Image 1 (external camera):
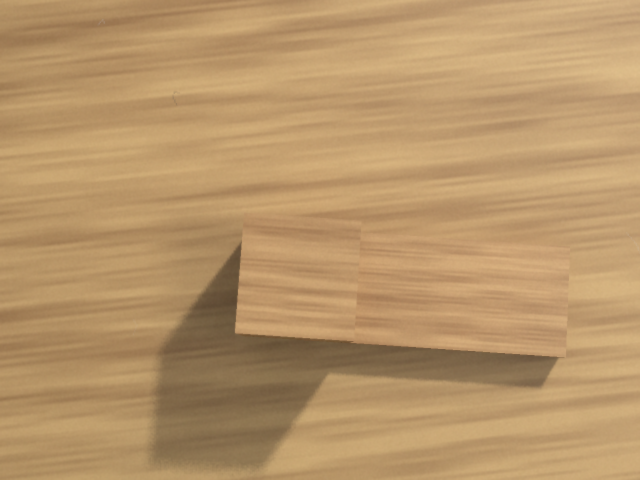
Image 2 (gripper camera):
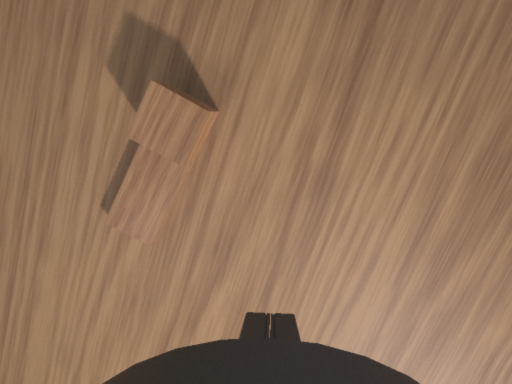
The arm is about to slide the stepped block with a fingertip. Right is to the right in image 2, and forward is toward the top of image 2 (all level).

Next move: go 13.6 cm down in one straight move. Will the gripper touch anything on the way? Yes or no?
No
